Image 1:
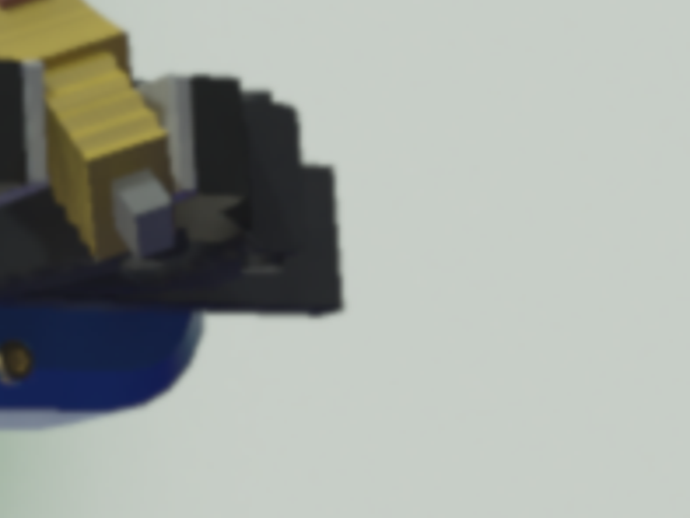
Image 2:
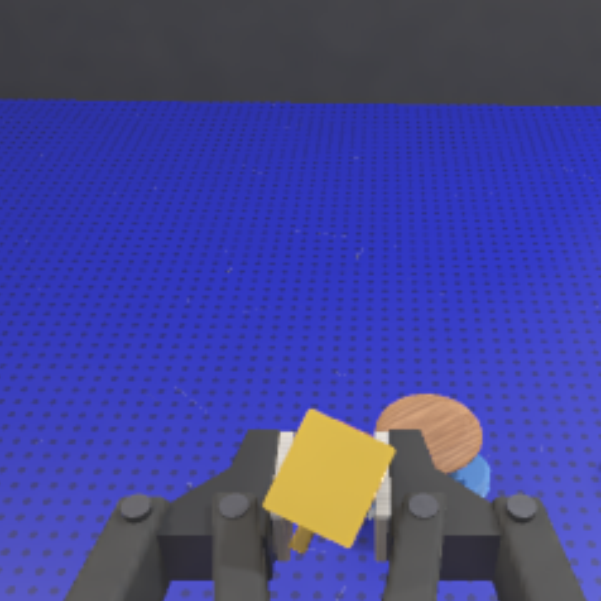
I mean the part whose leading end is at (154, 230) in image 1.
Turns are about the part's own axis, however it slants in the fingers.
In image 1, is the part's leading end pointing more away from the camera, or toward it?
toward
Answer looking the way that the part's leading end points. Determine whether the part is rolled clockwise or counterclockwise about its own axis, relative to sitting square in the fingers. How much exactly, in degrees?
clockwise, 25°
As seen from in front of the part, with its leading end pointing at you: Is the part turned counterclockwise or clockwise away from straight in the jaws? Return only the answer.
counterclockwise
